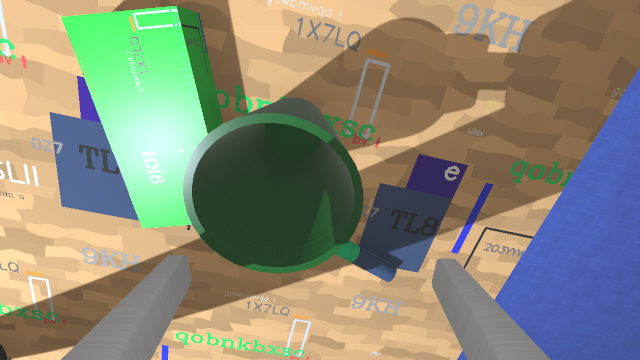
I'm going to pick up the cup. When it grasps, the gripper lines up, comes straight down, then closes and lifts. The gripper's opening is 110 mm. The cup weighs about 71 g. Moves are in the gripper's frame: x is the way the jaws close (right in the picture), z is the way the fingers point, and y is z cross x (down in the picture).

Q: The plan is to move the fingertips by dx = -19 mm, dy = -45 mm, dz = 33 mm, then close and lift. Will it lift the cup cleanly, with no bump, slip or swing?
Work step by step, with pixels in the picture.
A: Open fingertips: [163, 147] and [388, 152]
Their height above the table: 79 mm
Way in: clear.
The fingers overlap it by 33 mm from their tips.
Width at the pads: 69 mm
Once gripped, the pads press on it about 10° from head-on.
Weight: about 71 g
Center of mass: [287, 155], 11 mm horizontally from the middle of where it's gripped
The pads can hold that.
Answer: Yes.

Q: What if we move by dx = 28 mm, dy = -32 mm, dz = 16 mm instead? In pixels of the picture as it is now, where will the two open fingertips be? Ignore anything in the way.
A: [254, 189] and [494, 193]

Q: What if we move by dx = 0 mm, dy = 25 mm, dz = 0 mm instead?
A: [197, 309] and [424, 312]

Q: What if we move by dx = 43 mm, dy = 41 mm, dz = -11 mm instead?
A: [285, 353] and [515, 355]

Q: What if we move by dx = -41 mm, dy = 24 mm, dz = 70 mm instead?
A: [174, 226] and [333, 229]
